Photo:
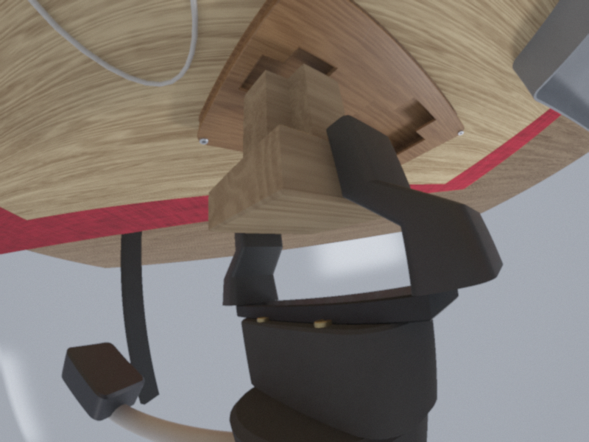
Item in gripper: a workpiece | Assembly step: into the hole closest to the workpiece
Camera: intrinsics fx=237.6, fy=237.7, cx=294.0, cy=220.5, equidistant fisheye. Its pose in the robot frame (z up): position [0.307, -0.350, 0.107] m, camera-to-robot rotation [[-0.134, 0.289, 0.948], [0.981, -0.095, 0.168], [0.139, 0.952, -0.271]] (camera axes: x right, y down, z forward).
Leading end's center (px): (292, 97)
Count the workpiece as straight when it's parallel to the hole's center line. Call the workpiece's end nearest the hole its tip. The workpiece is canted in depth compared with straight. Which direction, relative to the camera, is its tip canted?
Toward the camera
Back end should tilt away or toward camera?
toward
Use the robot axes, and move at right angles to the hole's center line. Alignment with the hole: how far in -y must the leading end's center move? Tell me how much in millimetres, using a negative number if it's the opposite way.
0.1
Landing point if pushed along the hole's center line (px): (290, 87)
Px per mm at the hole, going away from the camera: 1.4
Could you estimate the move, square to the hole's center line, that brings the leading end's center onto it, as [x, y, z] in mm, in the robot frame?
[0.6, -0.1, 0.0]
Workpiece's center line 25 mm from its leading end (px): (296, 142)
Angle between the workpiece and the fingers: 7 degrees
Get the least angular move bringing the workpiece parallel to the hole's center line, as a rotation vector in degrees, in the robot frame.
[-3, -6, 0]
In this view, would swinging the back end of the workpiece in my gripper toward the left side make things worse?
Yes
